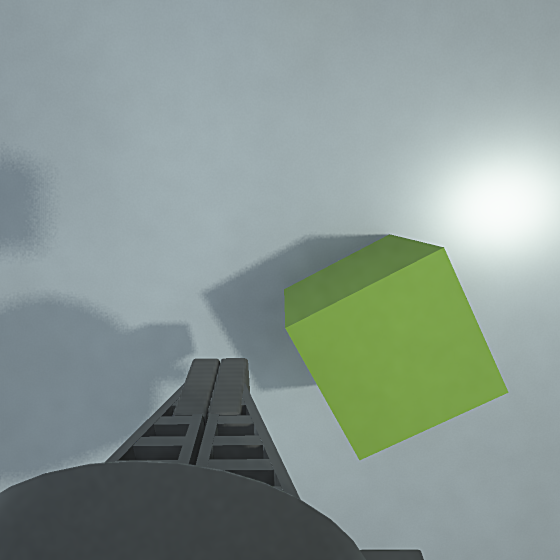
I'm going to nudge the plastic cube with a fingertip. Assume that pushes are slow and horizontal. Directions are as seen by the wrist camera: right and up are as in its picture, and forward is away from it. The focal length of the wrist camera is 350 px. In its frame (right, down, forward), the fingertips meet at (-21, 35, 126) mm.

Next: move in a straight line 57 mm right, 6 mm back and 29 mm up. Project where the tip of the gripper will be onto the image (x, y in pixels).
(384, 295)

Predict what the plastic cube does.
It slides, and turns clockwise by about 45° (seen from above).

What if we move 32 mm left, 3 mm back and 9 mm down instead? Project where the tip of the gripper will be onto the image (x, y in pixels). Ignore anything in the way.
(130, 404)

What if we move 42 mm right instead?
(338, 375)

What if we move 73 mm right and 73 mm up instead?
(424, 173)

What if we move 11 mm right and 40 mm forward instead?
(259, 352)

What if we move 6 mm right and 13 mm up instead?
(238, 340)

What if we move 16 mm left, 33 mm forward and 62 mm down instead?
(199, 490)

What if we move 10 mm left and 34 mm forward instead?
(212, 355)
